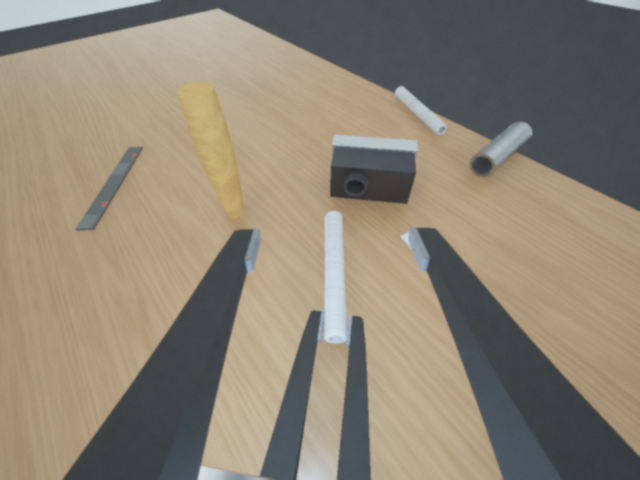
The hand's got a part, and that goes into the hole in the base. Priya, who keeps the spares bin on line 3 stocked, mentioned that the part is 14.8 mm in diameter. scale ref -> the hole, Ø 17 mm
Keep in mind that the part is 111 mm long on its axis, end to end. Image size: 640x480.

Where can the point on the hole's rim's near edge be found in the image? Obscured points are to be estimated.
(356, 181)
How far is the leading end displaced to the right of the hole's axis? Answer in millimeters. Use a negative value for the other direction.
-16
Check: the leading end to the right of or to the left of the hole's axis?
left
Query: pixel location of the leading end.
(333, 217)
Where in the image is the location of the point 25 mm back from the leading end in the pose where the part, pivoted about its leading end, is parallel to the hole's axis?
(329, 238)
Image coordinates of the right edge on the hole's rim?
(363, 189)
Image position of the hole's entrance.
(355, 187)
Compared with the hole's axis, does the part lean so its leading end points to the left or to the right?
left
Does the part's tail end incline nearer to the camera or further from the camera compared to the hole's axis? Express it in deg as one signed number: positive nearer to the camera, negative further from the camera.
+0.8
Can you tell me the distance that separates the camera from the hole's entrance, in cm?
29.5 cm
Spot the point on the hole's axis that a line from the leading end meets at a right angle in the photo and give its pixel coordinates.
(351, 216)
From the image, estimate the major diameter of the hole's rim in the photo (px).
18
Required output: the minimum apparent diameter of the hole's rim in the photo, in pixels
14
